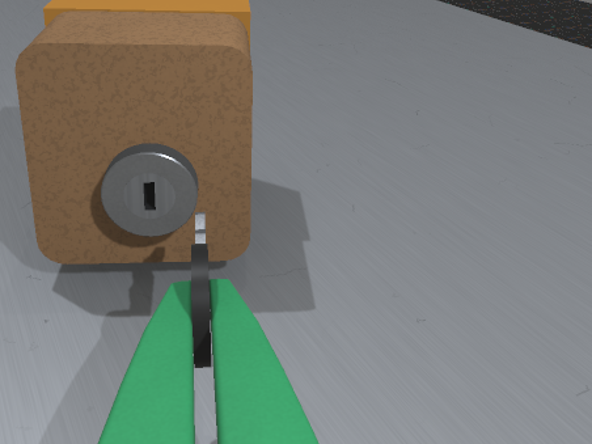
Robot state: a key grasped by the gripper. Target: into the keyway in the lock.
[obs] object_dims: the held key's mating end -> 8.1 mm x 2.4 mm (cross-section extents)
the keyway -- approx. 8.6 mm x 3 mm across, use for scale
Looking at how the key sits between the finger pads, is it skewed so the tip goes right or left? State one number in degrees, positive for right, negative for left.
1
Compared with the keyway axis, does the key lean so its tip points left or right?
left
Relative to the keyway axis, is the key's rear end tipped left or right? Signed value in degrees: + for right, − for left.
2
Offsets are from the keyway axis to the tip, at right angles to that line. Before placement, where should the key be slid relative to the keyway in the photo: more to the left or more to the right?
It should be slid more to the left.
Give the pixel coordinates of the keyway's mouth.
[149, 196]
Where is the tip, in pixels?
[200, 216]
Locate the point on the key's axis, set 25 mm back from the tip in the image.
[200, 269]
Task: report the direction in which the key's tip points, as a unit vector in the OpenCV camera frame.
[-0.14, -0.40, 0.91]
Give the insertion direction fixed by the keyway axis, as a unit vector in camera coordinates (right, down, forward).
[-0.10, -0.40, 0.91]
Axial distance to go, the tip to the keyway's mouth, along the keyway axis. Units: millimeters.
11.7 mm
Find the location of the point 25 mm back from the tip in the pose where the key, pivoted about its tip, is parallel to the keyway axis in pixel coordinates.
[197, 270]
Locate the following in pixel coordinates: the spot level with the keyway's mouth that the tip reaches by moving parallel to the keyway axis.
[201, 195]
